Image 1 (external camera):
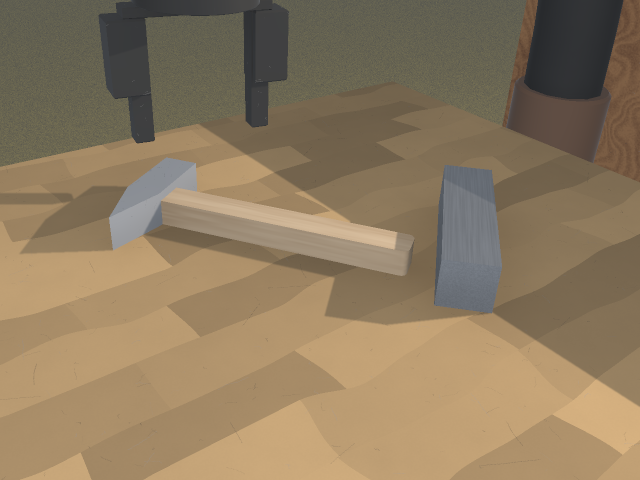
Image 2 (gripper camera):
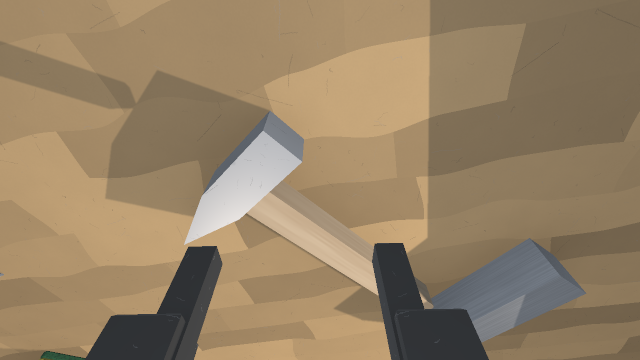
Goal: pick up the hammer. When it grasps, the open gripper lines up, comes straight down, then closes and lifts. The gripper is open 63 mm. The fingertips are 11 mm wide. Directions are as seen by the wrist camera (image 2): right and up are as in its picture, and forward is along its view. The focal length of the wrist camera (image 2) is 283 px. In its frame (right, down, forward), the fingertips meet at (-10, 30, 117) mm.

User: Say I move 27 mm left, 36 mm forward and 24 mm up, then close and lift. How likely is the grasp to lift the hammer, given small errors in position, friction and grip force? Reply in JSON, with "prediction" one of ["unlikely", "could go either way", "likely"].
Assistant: {"prediction": "likely"}

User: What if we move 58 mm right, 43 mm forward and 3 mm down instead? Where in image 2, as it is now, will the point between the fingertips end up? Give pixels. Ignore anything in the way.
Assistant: (406, 238)

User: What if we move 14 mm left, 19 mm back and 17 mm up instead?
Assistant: (250, 216)

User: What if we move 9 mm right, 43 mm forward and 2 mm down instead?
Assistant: (319, 235)

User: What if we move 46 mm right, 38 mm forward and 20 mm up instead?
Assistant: (385, 197)
